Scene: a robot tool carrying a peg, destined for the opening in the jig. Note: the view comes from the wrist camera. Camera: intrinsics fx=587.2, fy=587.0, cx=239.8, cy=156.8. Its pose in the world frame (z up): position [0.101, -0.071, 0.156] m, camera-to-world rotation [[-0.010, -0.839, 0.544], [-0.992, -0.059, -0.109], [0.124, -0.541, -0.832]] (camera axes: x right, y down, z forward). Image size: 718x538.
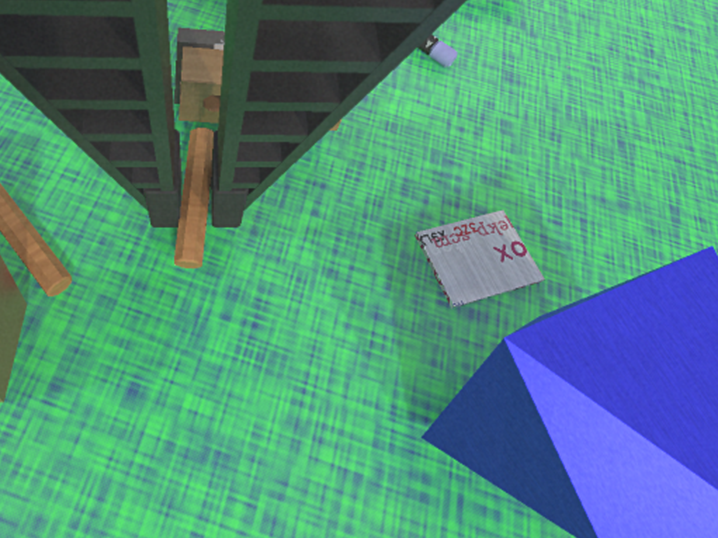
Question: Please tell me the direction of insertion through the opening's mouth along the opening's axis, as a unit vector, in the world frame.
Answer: [1.00, 0.00, 0.00]
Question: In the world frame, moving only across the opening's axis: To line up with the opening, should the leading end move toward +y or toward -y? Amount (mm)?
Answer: -y, 3.4 mm
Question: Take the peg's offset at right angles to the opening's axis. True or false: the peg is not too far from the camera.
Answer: False
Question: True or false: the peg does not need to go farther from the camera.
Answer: True
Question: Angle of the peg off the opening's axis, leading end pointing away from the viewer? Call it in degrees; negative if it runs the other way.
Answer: -7.4
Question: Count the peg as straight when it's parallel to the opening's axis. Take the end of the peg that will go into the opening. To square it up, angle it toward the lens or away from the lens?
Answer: Away from the lens
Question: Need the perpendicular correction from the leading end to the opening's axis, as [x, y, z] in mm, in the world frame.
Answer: [0.0, -3.4, 2.1]
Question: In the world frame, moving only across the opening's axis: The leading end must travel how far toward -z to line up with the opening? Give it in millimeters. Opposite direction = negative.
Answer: -2.1
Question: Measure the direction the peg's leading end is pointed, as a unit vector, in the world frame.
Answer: [0.99, -0.07, 0.13]
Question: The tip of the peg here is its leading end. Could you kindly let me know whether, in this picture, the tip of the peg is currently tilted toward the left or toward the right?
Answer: The tip is tilted toward the right.
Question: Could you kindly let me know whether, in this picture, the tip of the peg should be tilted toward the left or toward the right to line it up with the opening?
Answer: The tip should be tilted toward the left.
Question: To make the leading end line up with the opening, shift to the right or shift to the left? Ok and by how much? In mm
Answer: right, 3.6 mm
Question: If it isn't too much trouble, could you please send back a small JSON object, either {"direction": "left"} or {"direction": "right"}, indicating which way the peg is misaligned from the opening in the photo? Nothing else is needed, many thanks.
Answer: {"direction": "left"}
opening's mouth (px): (216, 103)
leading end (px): (203, 133)
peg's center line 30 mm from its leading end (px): (191, 230)
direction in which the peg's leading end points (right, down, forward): [0.08, -0.90, 0.43]
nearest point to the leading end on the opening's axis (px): (215, 129)
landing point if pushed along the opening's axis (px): (204, 107)
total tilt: 8.6 deg
